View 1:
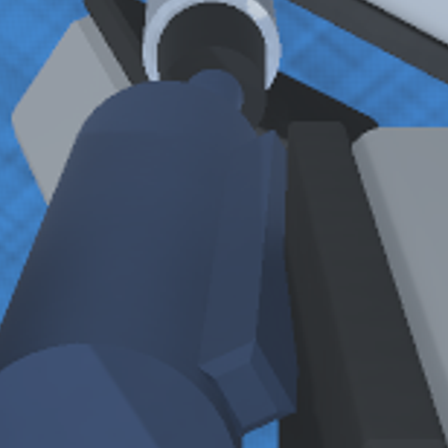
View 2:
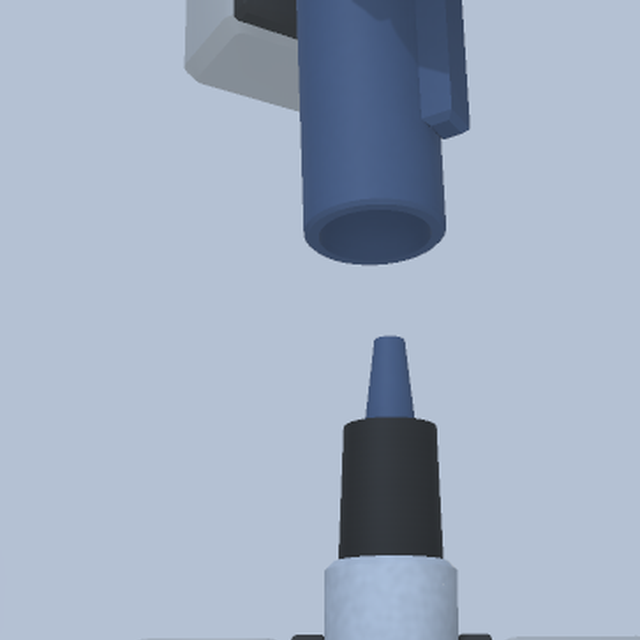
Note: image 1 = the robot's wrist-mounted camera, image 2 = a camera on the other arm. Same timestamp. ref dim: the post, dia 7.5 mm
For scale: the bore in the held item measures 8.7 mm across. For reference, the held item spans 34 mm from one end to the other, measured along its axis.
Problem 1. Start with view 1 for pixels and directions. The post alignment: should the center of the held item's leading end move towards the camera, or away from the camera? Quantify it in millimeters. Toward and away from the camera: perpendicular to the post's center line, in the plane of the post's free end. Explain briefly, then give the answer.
View 1: leading end at (168, 172), post at (214, 129)
View 2: leading end at (375, 236), post at (389, 340)
Let g be the gap along the axis, d the offset away from view 1's camera, and s the offset to the right in view 1
s ≈ -2.7 mm
In view 1 it looks 2.3 mm out along the axis: 0.32 g + 0.95 d + 0.03 s = 2.3
In view 2 it looks 7.9 mm out along the axis: 0.95 g + 0.16 d + 0.25 s = 7.9
Solving: g = 9.1 mm, d = -0.6 mm
Final answer: Away, 0.6 mm
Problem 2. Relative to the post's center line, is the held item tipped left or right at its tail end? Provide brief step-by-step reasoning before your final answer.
Leading end at (168, 172)
30 mm back along its center line: (107, 423)
If it were straight, that would be at (159, 424)
The difference has a component of 52.2 px left
At about 24.92 px/mm, that's 52.2 / 24.92 = 2.1 mm
Its tail end leans asin(2.1 / 30) = 4° that way, so its leading end points right
Final answer: Left
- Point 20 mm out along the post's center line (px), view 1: (219, 256)
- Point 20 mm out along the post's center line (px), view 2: (387, 85)
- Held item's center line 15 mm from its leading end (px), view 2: (367, 60)
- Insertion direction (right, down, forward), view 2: [0.00, 0.99, -0.14]
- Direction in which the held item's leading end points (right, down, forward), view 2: [0.04, 0.98, -0.20]
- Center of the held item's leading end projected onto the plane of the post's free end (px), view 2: (375, 350)
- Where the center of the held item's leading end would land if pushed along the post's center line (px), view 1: (170, 121)
